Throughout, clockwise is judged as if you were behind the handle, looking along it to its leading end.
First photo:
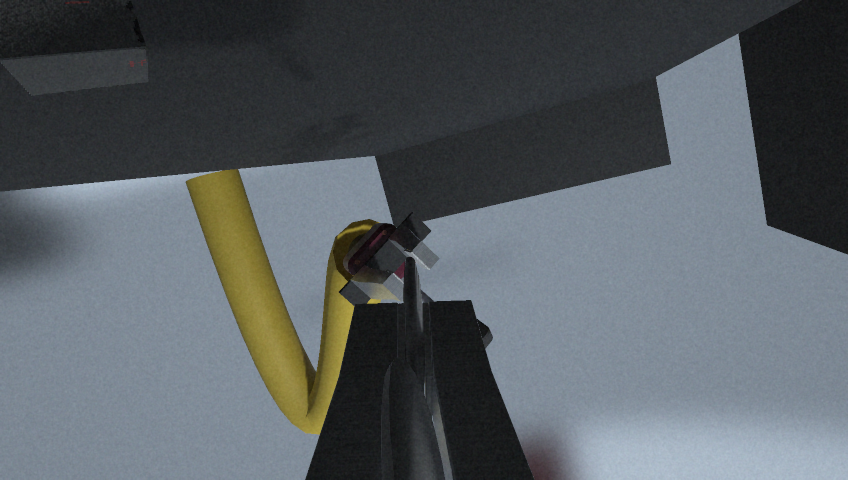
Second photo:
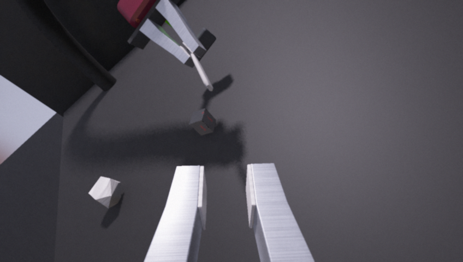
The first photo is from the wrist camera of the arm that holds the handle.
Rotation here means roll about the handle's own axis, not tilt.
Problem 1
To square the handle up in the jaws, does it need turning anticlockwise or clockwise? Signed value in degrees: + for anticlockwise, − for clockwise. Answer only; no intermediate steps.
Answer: -13
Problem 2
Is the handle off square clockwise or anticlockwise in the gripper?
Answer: Anticlockwise
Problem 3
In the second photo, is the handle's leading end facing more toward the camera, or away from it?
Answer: Toward
